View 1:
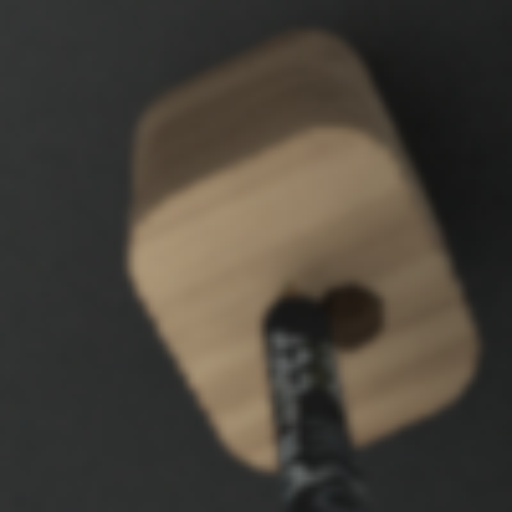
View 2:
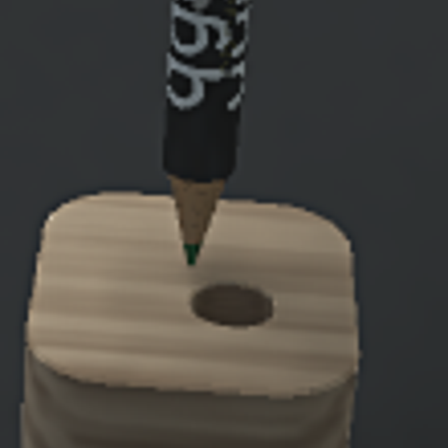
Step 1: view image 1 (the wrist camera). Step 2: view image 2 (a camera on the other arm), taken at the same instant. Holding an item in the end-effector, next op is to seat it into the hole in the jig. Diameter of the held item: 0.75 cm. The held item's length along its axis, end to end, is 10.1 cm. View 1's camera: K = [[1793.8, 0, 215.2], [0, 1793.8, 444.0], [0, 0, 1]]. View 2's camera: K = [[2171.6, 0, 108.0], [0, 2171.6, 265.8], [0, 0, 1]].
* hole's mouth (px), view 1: (349, 318)
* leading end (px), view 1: (288, 283)
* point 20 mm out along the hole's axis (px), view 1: (366, 394)
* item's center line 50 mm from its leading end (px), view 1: (322, 497)
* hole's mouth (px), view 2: (232, 303)
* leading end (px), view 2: (190, 264)
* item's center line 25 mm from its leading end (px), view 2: (208, 45)
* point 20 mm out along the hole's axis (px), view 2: (248, 127)
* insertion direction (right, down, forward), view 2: [-0.05, 0.87, 0.50]
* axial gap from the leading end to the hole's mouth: 0 mm
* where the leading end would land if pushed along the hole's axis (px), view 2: (190, 265)
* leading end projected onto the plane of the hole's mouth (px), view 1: (288, 283)

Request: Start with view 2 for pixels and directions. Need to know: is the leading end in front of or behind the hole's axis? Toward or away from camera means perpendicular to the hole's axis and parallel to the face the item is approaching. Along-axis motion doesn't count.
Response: behind

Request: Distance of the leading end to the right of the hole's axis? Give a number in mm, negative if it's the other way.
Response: -5

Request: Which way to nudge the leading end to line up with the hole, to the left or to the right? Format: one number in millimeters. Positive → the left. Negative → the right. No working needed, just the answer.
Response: -5

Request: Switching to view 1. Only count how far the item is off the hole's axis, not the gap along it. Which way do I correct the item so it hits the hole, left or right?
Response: right

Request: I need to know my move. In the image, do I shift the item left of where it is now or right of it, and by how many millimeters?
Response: Right of it, 6 mm
